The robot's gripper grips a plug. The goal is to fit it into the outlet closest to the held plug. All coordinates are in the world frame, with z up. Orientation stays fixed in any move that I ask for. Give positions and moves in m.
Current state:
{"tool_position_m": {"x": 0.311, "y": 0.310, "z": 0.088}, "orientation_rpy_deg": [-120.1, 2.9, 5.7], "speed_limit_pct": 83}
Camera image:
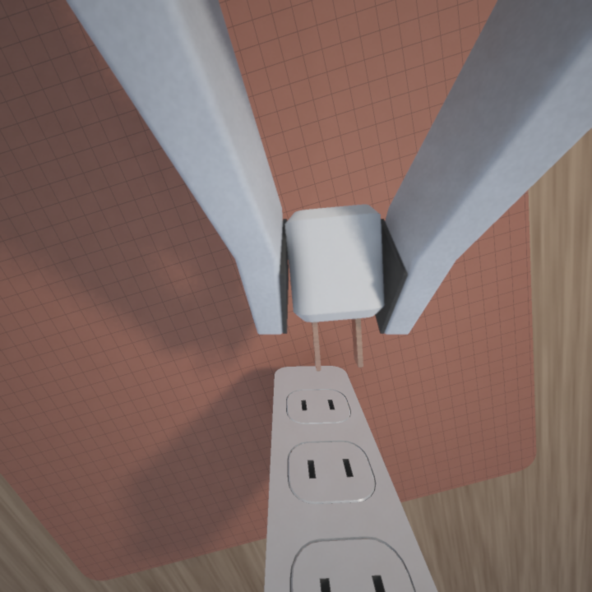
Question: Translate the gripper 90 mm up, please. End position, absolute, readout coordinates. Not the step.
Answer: {"x": 0.311, "y": 0.310, "z": 0.178}
